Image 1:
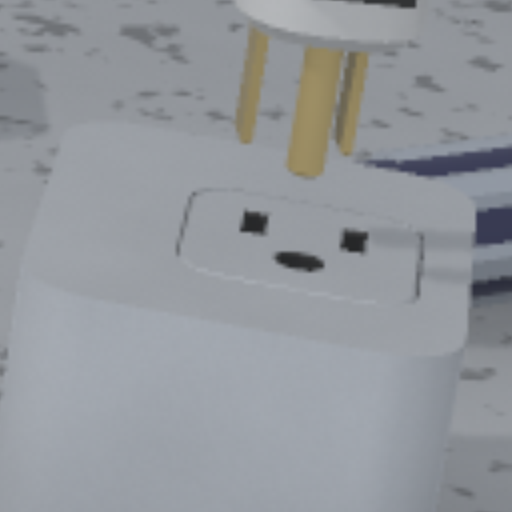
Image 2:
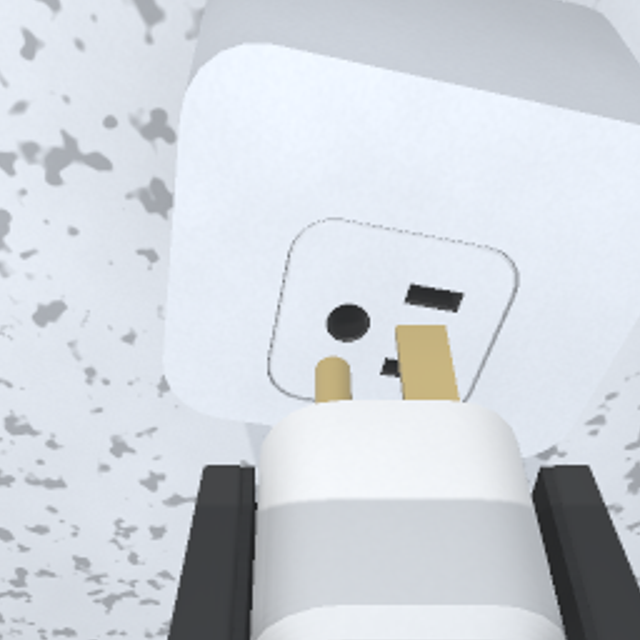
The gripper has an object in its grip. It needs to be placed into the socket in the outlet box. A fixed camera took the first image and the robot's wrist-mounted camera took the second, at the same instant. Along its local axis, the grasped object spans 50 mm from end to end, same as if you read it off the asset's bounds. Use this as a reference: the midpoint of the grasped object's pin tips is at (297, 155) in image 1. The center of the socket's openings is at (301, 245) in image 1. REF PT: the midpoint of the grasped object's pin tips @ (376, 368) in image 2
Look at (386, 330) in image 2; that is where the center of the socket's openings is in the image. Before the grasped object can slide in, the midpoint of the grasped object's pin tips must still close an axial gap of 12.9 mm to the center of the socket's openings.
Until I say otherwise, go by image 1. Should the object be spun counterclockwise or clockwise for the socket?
Clockwise
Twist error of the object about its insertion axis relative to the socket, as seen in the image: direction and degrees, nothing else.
counterclockwise 11°
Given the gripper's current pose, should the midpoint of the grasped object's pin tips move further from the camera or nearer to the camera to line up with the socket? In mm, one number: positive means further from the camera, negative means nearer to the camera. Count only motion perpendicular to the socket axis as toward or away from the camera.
+3
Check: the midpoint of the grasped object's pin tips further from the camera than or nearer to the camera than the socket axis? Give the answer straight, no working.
nearer
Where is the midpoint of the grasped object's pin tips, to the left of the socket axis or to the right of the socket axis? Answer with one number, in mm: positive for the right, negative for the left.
-2
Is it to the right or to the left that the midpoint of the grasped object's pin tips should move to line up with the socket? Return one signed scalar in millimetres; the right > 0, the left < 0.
+2
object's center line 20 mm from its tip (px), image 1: (322, 6)
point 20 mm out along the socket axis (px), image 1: (326, 98)
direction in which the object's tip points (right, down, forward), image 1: [-0.10, 0.96, 0.28]
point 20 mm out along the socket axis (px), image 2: (396, 420)
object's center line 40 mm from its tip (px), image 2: (398, 610)
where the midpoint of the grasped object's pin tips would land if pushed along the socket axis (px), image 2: (371, 313)
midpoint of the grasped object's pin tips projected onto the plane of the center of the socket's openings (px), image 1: (282, 250)
